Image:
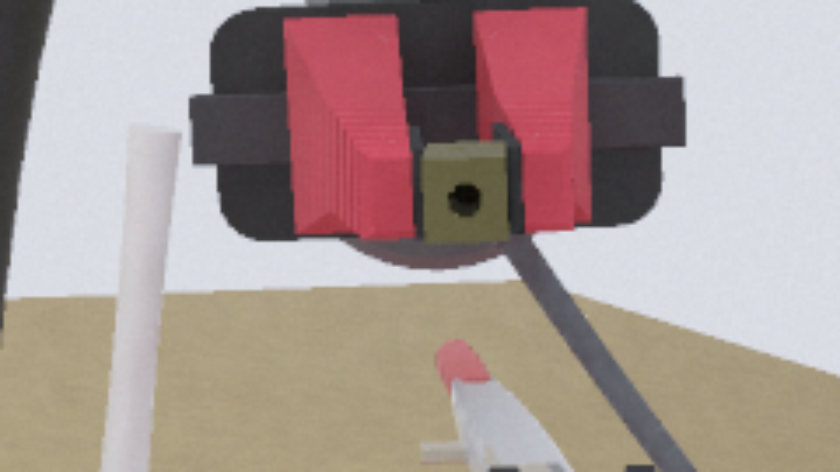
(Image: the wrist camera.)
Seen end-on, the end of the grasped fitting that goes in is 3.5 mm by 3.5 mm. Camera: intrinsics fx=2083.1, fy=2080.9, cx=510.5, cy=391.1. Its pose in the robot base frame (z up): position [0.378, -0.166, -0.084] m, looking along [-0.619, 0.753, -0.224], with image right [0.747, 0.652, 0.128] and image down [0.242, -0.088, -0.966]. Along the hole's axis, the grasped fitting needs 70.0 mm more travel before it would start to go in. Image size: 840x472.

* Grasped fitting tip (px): (455, 358)
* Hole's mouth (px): (465, 200)
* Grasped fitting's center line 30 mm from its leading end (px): (498, 434)
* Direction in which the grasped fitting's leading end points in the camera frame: [-0.13, -0.21, 0.97]
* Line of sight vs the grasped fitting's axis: 12.6°
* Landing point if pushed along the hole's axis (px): (465, 251)
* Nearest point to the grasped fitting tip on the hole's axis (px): (455, 289)
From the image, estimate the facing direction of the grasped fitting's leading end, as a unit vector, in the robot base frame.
[-0.75, 0.66, -0.04]
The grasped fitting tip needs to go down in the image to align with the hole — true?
No
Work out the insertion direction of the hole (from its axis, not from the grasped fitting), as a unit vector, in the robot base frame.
[-0.66, 0.75, -0.02]
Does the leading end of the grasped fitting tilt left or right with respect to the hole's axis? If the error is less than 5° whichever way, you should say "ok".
Left
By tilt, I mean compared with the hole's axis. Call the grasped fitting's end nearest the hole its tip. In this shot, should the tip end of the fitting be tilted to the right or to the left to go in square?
It should be tilted to the right.
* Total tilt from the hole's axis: 7.2°
